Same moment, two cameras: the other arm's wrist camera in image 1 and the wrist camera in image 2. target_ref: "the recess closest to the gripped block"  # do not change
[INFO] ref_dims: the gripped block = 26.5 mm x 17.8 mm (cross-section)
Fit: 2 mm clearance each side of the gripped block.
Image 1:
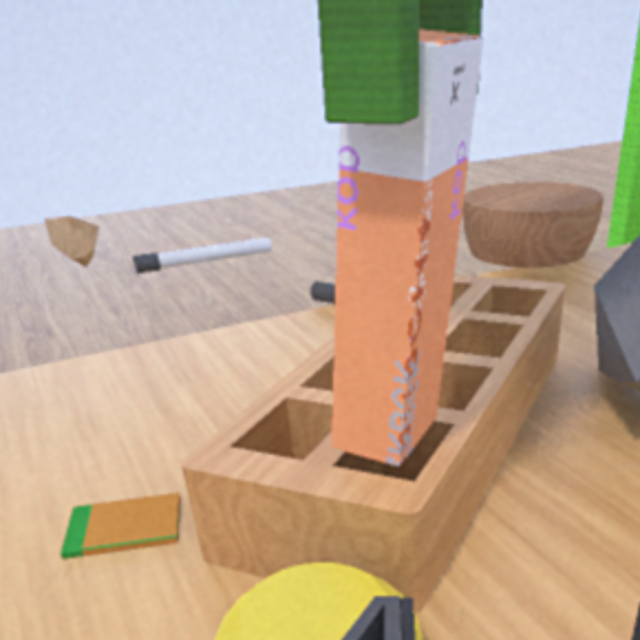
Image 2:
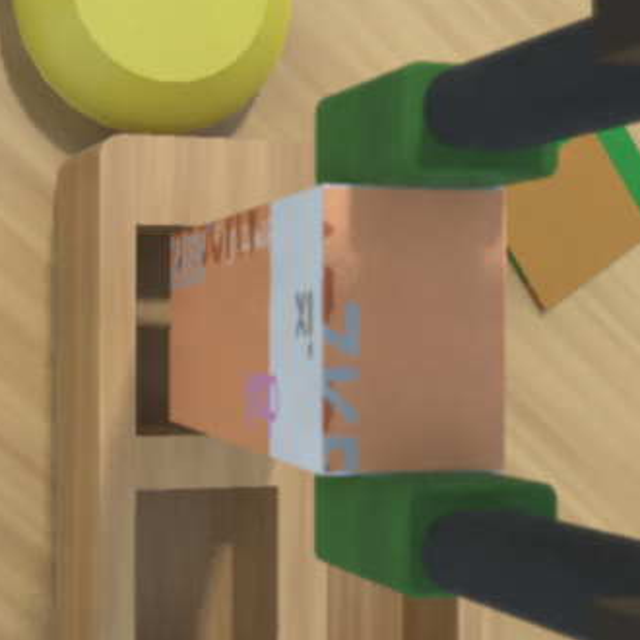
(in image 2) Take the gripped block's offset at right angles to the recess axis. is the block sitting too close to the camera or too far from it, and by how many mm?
too far from the camera, 2 mm
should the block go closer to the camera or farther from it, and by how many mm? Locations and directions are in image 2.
closer to the camera, 2 mm
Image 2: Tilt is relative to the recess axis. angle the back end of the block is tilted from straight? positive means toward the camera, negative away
+6°
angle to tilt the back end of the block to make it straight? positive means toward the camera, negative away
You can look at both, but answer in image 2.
-6°
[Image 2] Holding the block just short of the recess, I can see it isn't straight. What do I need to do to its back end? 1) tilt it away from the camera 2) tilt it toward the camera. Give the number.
1
